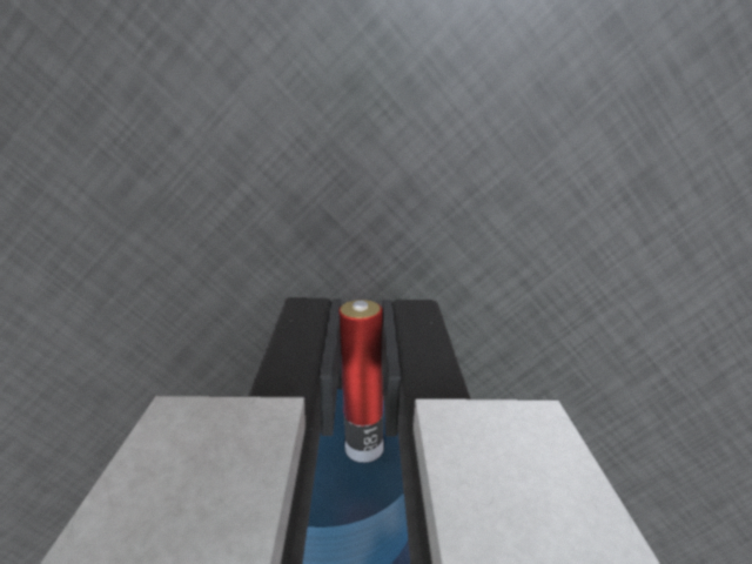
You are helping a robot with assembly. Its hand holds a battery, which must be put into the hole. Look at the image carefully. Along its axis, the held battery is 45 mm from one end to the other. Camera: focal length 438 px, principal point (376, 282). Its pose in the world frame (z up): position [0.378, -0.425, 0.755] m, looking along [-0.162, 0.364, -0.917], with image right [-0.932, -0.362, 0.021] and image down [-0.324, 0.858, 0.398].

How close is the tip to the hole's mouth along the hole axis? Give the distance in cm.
0.16 cm
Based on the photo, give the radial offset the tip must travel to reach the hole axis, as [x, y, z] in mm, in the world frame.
[-0.2, -0.1, -5.1]
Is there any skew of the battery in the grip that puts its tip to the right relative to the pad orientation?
yes
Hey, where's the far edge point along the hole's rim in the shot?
(365, 425)
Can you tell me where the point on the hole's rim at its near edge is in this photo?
(364, 456)
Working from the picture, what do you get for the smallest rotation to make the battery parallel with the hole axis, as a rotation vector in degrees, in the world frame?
[0, 0, -2]
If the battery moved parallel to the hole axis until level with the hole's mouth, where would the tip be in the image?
(364, 453)
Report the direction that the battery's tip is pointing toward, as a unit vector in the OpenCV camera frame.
[0.01, 0.92, 0.39]
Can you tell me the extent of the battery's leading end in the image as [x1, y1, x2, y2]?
[346, 436, 382, 462]
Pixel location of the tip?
(364, 448)
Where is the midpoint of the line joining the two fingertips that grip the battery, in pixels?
(361, 323)
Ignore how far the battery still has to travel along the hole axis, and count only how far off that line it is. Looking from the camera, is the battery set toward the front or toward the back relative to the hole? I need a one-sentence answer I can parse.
It is set toward the front.
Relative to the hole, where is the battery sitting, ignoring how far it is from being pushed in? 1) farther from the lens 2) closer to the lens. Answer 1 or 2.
2
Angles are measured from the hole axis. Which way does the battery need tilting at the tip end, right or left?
Left
